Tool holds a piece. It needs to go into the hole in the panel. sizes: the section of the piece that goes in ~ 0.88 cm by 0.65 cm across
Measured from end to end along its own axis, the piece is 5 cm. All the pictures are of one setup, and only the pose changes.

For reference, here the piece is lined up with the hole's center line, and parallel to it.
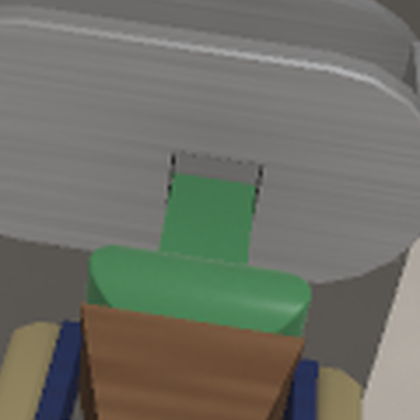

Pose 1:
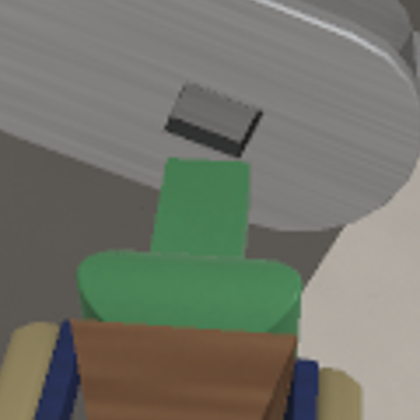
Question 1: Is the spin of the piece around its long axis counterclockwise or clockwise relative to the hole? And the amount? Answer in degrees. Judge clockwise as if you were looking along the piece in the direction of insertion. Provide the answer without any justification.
Counterclockwise, 22 degrees
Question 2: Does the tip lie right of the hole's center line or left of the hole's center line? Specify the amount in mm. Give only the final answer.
Right, 1 mm
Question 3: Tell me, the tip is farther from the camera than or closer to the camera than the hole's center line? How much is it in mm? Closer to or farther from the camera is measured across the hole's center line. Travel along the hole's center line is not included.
Closer, 2 mm
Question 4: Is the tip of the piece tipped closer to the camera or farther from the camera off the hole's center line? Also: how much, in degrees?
Closer, 7 degrees

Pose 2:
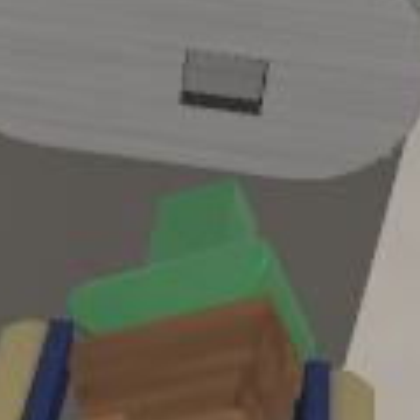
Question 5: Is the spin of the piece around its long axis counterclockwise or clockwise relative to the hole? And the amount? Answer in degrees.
Counterclockwise, 29 degrees
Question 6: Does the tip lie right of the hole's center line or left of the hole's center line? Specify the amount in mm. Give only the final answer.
0 mm
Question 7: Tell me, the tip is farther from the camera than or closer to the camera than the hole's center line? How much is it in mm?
Farther, 5 mm
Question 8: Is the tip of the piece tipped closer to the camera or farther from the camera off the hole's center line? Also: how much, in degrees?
0 degrees

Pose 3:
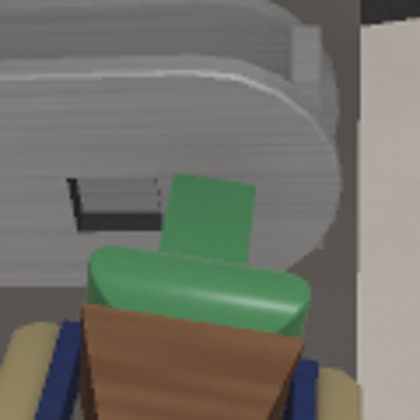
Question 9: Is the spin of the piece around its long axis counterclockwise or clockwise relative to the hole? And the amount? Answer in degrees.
Clockwise, 11 degrees
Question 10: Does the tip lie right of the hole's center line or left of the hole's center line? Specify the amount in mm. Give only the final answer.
Right, 10 mm
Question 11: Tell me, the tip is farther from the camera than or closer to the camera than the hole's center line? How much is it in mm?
Closer, 3 mm
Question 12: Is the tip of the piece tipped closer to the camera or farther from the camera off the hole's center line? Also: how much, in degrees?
Farther, 1 degree

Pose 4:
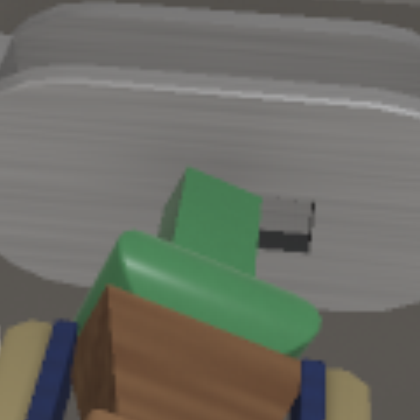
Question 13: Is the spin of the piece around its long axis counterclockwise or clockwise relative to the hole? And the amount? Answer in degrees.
Clockwise, 23 degrees
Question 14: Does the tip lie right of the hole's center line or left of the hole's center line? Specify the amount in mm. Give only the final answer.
Left, 6 mm
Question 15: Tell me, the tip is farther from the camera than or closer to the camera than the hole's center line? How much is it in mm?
Closer, 5 mm
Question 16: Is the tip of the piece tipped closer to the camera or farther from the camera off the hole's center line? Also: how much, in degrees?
0 degrees

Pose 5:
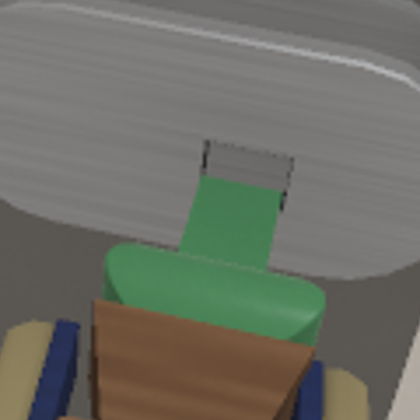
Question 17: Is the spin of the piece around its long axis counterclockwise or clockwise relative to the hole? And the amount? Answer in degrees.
0 degrees
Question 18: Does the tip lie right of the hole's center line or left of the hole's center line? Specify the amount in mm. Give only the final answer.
0 mm
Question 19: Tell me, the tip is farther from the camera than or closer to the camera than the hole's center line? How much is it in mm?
0 mm
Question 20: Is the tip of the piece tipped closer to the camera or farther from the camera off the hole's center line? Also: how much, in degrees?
0 degrees

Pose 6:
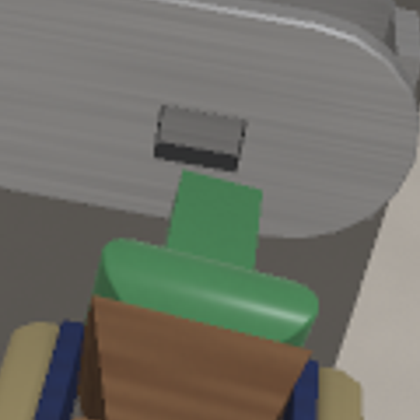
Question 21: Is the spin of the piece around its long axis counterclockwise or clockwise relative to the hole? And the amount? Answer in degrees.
Clockwise, 5 degrees
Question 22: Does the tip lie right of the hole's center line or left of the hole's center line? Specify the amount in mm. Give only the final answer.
Right, 3 mm
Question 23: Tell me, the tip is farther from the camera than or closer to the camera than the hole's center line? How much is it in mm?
Farther, 1 mm
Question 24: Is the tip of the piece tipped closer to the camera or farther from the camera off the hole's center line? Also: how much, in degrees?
Closer, 1 degree
